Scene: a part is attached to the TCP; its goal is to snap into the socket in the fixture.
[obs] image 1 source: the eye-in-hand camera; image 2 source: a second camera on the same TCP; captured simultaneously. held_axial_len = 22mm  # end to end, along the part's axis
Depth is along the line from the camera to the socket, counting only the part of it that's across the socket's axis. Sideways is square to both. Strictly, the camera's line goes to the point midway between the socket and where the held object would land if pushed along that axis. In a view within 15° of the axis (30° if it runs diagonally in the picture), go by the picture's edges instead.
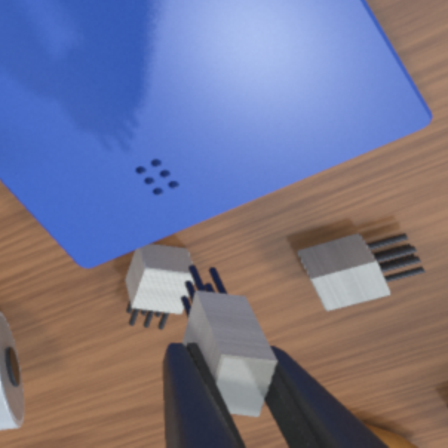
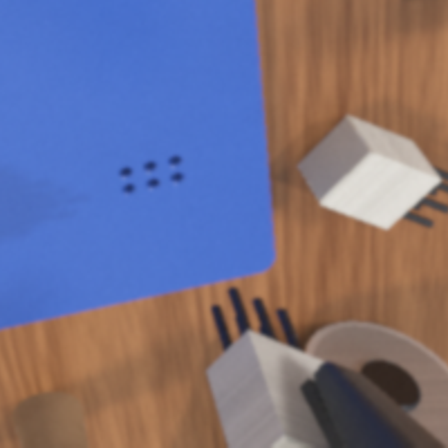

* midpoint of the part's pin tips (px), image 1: [198, 284]
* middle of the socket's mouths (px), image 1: [156, 177]
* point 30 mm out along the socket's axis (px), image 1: [195, 300]
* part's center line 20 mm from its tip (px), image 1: [237, 377]
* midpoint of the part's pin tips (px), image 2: [248, 309]
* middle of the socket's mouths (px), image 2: [151, 175]
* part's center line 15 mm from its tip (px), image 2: [287, 419]
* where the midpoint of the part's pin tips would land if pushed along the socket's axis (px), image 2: [181, 168]
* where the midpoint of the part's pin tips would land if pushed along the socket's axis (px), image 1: [167, 190]

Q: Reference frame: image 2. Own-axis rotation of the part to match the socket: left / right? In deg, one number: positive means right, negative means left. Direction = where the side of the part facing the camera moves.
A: -41

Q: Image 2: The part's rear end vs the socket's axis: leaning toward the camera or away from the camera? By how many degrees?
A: toward, 6°

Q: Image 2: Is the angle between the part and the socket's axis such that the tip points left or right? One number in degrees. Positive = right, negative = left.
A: 5

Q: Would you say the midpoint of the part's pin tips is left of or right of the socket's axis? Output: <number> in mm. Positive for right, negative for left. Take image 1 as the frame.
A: 1.2

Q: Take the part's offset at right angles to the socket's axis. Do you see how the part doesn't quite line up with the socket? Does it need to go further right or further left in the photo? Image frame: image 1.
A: It needs to go further left.
